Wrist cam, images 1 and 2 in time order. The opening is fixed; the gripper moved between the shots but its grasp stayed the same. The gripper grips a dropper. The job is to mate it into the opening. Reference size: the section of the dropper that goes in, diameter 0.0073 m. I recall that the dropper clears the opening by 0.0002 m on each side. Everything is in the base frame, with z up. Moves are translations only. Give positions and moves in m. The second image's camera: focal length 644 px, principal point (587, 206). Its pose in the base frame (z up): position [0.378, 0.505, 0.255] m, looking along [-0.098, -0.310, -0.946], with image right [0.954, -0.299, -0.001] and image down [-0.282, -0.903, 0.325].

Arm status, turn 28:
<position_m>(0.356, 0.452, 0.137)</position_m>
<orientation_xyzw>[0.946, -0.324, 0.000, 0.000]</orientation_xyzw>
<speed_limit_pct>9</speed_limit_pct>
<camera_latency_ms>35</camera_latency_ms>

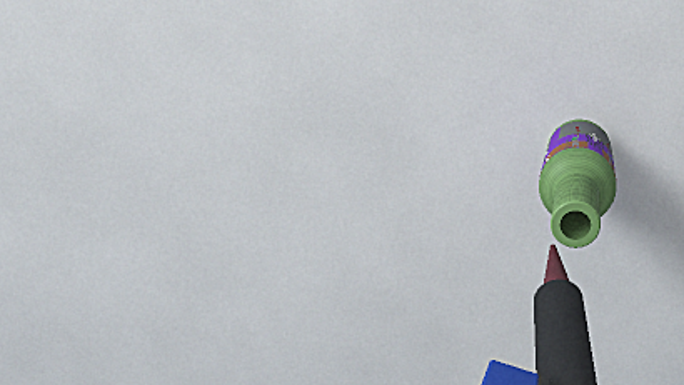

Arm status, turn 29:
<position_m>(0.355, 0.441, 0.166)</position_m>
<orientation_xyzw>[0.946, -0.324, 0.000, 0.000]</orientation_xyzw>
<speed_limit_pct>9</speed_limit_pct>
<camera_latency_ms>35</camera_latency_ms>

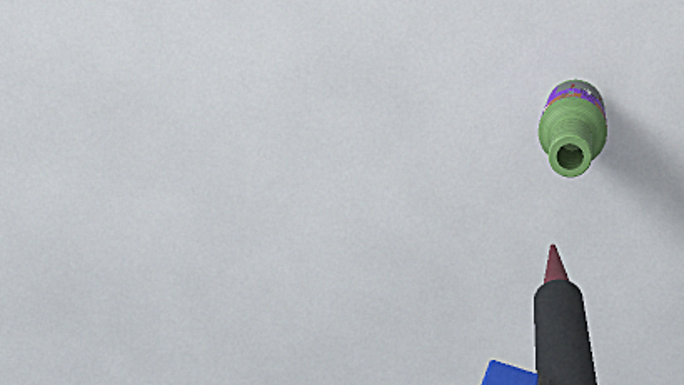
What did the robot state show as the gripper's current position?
(0.355, 0.441, 0.166)
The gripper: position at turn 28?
(0.356, 0.452, 0.137)
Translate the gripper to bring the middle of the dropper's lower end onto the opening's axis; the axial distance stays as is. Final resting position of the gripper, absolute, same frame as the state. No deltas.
(0.362, 0.453, 0.166)
